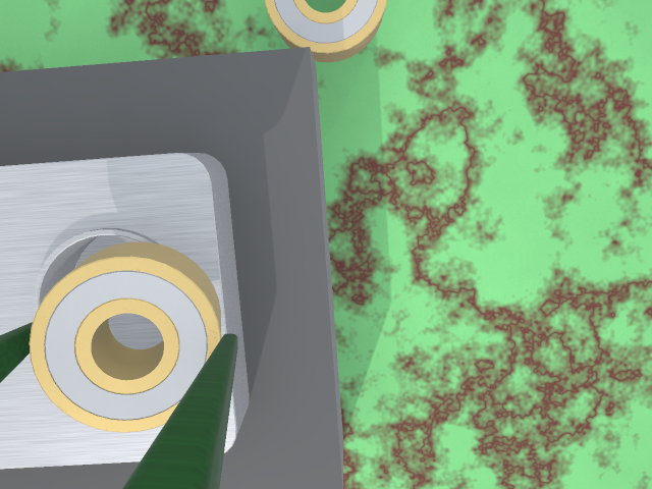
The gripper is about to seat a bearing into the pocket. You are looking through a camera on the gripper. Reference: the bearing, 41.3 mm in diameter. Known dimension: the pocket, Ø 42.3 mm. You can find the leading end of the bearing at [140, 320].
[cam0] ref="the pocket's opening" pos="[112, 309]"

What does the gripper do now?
Tilt the bearing's back end 12° left, pivoting on its leading end. Move the bearing 12.9 mm left and 0.9 mm down in the image. Then push it straight in.
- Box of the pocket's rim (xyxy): [38, 235, 186, 379]
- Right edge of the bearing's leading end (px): [221, 316]
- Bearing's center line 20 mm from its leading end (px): [128, 346]
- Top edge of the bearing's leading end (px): [136, 241]
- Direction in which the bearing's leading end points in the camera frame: [-0.18, -0.16, 0.97]
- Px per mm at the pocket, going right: 3.5
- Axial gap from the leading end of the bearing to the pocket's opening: 13.6 mm
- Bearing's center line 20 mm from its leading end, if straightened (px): [109, 346]
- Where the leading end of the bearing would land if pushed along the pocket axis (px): [157, 306]
